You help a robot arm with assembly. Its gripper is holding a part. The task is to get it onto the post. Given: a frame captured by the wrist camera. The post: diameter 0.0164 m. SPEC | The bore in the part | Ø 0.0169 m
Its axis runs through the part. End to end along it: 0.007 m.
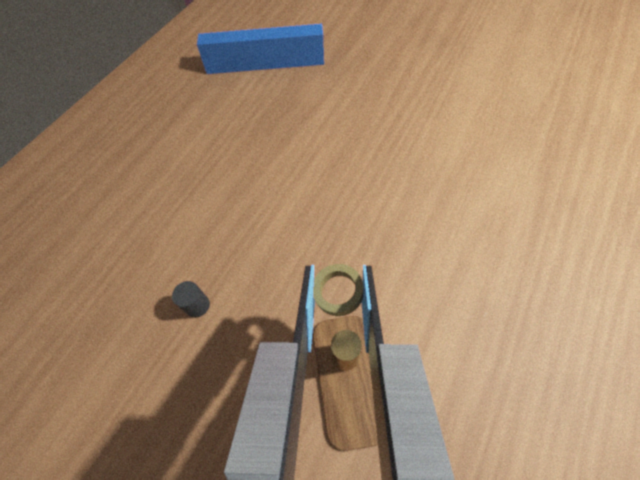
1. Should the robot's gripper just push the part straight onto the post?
No. Tilt the part's top 7 deg to the right, pivoting on its leading end. Shift the part 4.7 mm to the right and 18.7 mm nearer to the camera. Then slide it straight on.
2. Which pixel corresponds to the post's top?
(346, 344)
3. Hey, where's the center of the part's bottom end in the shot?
(339, 292)
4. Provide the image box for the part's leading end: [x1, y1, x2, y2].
[314, 269, 364, 316]
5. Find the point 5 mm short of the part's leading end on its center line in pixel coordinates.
(337, 288)
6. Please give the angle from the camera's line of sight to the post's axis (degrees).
14 deg
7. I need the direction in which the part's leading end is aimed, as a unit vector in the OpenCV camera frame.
[0.17, 0.45, 0.88]
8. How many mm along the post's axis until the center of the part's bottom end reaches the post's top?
Can't tell exactly from nearly end-on: about 25 to 46 mm. A look from the side would settle it.
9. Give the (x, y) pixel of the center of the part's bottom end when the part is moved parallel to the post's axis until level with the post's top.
(338, 310)
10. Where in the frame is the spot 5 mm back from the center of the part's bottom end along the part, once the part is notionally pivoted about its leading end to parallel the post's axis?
(339, 288)
